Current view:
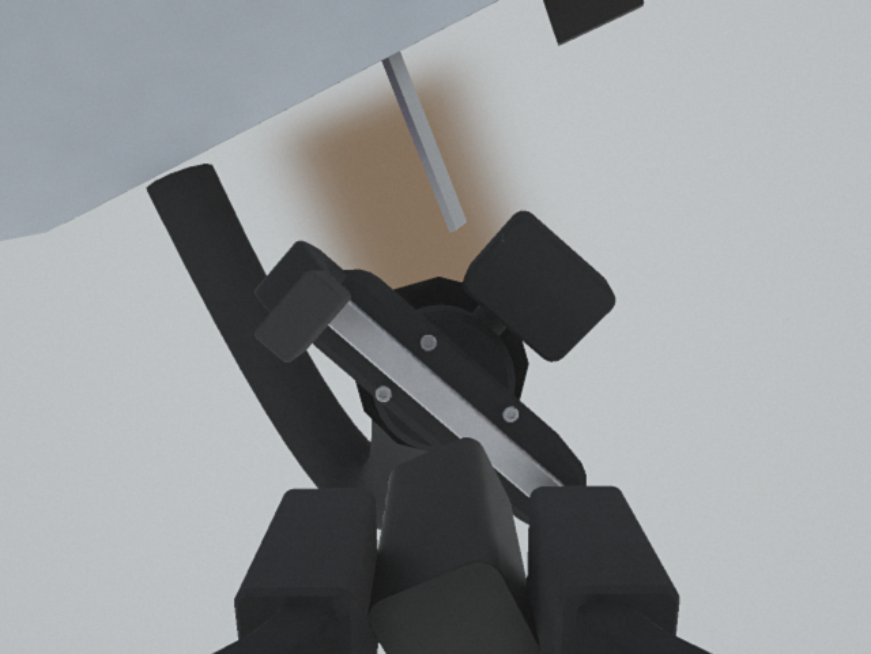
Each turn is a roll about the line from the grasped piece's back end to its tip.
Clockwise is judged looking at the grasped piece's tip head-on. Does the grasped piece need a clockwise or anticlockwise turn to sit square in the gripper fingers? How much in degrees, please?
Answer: 25° anticlockwise
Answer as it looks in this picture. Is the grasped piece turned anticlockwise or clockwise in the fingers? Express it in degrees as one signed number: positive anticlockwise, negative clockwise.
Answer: +25
